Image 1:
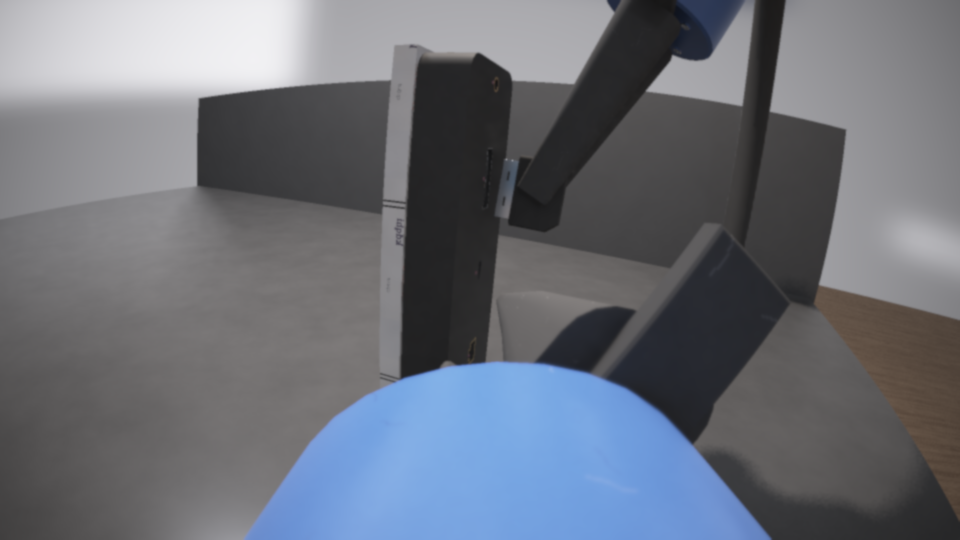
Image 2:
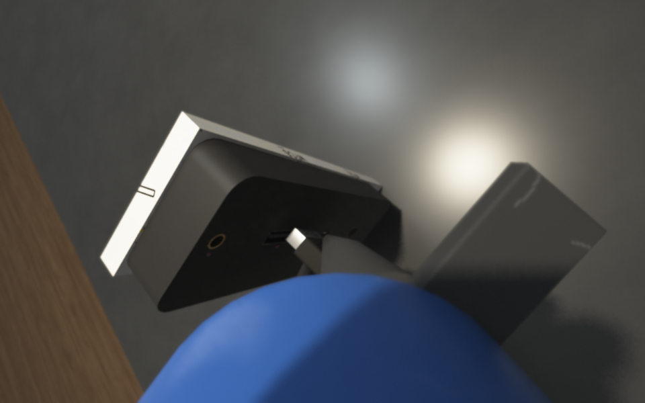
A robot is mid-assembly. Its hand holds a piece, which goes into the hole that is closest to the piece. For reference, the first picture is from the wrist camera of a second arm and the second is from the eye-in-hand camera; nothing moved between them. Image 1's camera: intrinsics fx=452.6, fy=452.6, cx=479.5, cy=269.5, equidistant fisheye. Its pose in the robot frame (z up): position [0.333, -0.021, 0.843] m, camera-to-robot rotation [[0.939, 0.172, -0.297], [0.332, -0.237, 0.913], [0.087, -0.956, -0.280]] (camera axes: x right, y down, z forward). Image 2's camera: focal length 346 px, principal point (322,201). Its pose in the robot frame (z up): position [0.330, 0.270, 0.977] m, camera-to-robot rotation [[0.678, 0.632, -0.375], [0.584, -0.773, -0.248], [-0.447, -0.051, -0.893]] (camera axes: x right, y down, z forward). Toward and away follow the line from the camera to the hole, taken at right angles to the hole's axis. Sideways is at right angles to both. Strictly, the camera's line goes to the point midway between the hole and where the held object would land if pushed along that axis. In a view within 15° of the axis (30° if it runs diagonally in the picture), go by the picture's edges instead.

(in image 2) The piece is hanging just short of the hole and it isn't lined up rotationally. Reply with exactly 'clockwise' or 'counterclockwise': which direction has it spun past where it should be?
clockwise
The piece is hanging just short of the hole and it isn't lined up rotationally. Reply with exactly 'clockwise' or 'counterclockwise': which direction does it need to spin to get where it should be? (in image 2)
counterclockwise
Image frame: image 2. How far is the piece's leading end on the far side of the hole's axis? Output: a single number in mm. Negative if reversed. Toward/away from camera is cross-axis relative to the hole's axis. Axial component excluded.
1.9
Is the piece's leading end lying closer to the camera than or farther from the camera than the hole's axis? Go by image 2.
farther
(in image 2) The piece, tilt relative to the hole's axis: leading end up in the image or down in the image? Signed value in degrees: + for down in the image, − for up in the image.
1
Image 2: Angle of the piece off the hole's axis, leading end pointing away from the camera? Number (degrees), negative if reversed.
-2
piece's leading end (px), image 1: (500,187)
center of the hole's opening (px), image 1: (487,178)
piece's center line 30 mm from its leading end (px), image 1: (557,197)
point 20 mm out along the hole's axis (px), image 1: (525,183)
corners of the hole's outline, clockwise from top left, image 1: (488,149), (492,149), (487,206), (482,208)
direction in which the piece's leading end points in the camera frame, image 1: [-0.94, -0.21, 0.27]
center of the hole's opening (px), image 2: (284,236)
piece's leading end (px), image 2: (302,235)
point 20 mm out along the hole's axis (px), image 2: (310,262)
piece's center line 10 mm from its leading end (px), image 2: (315,247)
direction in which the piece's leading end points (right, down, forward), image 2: [-0.71, -0.62, 0.34]
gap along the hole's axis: 5.8 mm
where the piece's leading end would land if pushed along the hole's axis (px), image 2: (294,227)
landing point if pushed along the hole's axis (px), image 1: (490,186)
